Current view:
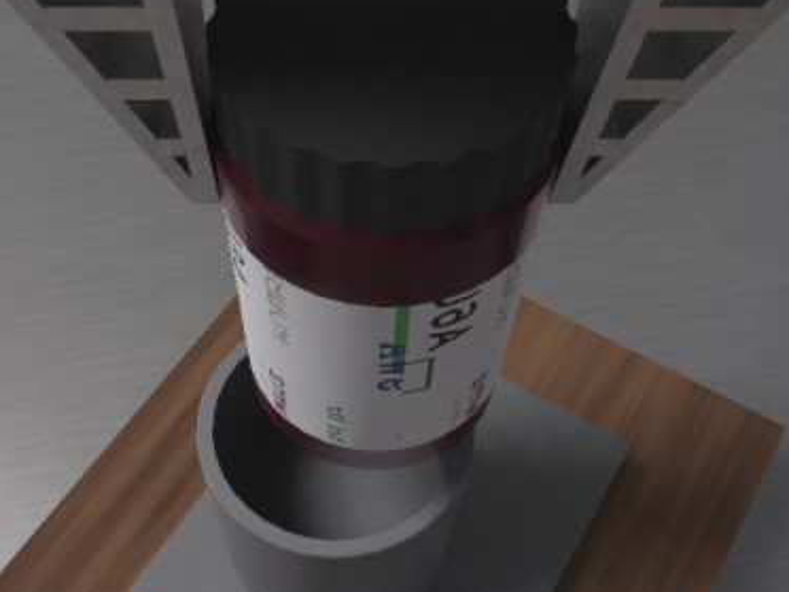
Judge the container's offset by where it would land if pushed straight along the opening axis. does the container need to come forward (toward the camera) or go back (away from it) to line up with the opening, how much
forward, 7.1 mm
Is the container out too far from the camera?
Yes
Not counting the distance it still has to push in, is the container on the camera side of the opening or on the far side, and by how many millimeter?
On the far side, 7.1 mm.
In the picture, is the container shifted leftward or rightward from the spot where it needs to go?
It's shifted rightward.
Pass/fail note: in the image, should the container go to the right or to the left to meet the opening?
To the left
